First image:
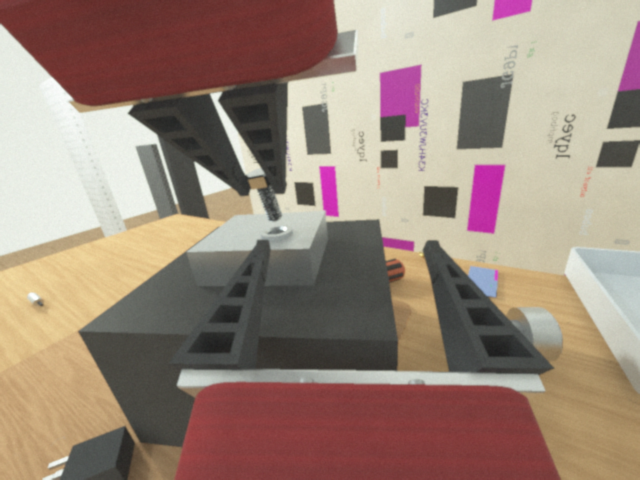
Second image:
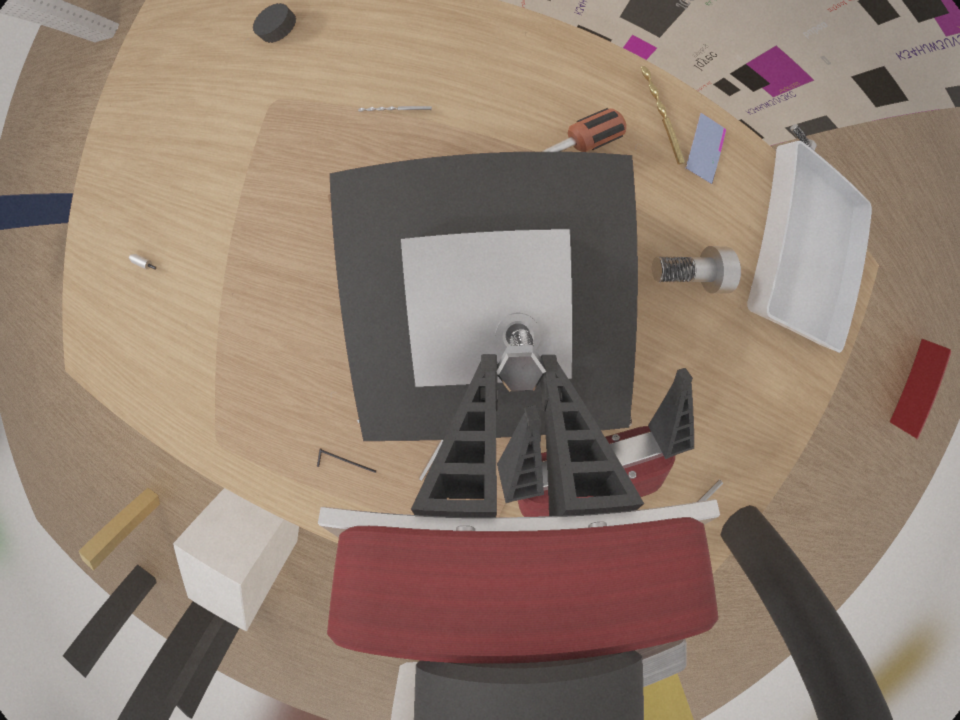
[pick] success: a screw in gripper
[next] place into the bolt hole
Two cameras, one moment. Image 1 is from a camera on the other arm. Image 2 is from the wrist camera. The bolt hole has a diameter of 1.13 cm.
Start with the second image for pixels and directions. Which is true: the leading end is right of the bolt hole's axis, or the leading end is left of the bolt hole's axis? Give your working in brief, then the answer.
Leading end at [521, 339], bolt hole at [518, 336]
Gap along the axis ≈ 7.9 mm
Pushed straight in, it lands at [519, 335]
Its miss has a component of 1.6 px right
Scale that way ≈ 2.23 px/mm
Offset = 1.6 / 2.23 = 0.7 mm
So: right
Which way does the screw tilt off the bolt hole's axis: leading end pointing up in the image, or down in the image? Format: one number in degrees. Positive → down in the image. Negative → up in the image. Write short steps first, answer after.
Leading end at [521, 339]
30 mm back along its center line: [520, 373]
If it were straight, that would be at [529, 359]
The difference has a component of 14.4 px down in the image
At about 2.72 px/mm, that's 14.4 / 2.72 = 5.3 mm
Its back end leans asin(5.3 / 30) = 10° that way, so its leading end points up in the image
So: -10
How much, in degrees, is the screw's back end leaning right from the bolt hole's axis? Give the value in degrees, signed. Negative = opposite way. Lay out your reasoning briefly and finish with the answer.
Leading end at [521, 339]
30 mm back along its center line: [520, 373]
If it were straight, that would be at [529, 359]
The difference has a component of 7.8 px left
At about 2.83 px/mm, that's 7.8 / 2.83 = 2.8 mm
Its back end leans asin(2.8 / 30) = 5° that way, so its leading end points right
So: -5
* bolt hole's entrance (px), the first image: [276, 230]
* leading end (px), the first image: [275, 218]
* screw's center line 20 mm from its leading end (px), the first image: [264, 188]
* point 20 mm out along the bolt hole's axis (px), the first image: [270, 199]
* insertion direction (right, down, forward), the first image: [0.10, 0.91, 0.40]
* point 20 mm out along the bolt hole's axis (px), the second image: [522, 347]
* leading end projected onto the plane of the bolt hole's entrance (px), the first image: [277, 230]
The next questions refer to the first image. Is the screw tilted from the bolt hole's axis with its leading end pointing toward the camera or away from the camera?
away
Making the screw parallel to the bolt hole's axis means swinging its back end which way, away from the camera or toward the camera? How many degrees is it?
away, 7°
